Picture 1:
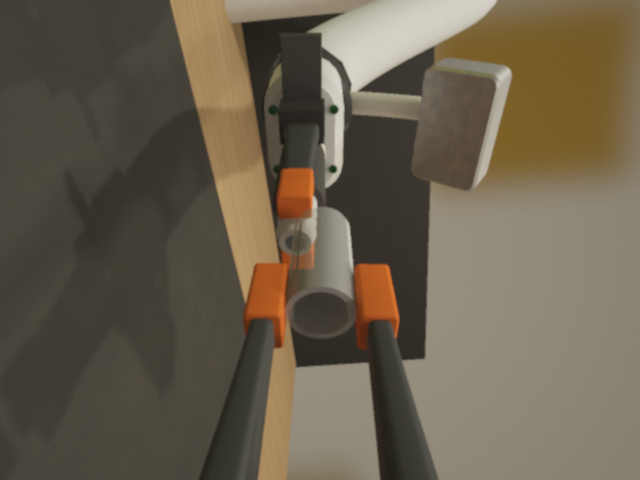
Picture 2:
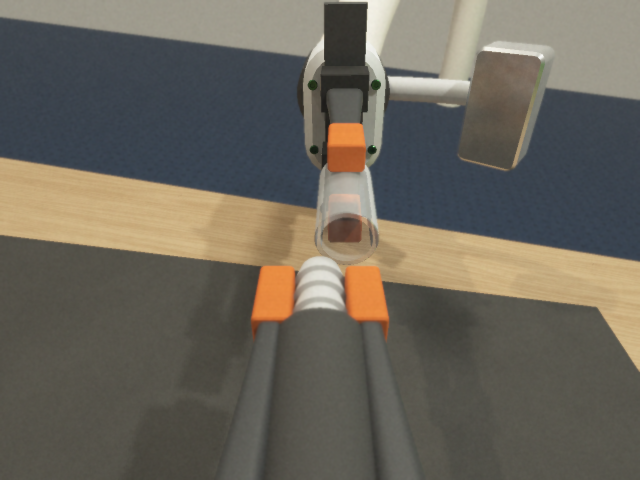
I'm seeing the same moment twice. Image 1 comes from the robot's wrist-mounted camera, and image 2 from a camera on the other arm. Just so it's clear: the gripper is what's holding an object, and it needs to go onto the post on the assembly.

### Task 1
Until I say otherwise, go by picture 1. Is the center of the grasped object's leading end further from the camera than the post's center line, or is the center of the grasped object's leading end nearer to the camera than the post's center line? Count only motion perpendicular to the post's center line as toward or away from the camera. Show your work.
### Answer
Picture 1: leading end at [321, 230], post at [295, 243]
Picture 2: leading end at [346, 240], post at [320, 272]
Let g be the gap along the axis, d the offset away from picture 1's camera, and s the offset to the right in picture 1
s ≈ 9.2 mm
In picture 1 it looks -5.2 mm out along the axis: 0.61 g + 0.79 d - 0.04 s = -5.2
In picture 2 it looks 7.9 mm across the axis (right is positive): -1.0 d - 0.06 s = 7.9
Solving: g = 3.0 mm, d = -8.5 mm
Answer: Nearer
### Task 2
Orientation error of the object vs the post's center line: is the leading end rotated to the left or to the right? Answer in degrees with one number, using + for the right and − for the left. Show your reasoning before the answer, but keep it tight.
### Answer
Leading end at [321, 230]
30 mm back along its center line: [321, 288]
If it were straight, that would be at [321, 291]
The difference has a component of 0.6 px to the left
At about 3.47 px/mm, that's 0.6 / 3.47 = 0.2 mm
Its tail end leans asin(0.2 / 30) = 0° that way
Answer: 0
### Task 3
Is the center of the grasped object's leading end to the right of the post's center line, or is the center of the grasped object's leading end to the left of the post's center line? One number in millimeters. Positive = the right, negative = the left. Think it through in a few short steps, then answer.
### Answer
Leading end at [321, 230], post at [295, 243]
Gap along the axis ≈ 3.0 mm
Pushed straight on, it lands at [321, 225]
Its miss has a component of 25.6 px to the right
Scale that way ≈ 2.79 px/mm
Offset = 25.6 / 2.79 = 9.2 mm
Answer: 9.2
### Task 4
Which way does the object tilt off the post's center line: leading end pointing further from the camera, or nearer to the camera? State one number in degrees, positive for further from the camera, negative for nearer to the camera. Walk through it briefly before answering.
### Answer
If it were straight, the object would be seen about 36° from end-on
It's seen about 33° from end-on
Its tail end leans 36 - 33 = 3° nearer to the camera, so its leading end points further from the camera
Answer: 3
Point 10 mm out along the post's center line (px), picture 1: [293, 260]
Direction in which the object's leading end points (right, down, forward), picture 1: [0.01, -0.57, 0.82]
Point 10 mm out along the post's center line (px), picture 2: [320, 252]
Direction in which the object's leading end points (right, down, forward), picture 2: [-0.04, 0.56, -0.83]
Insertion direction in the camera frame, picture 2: [0.00, 0.57, -0.82]
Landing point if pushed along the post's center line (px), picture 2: [347, 245]
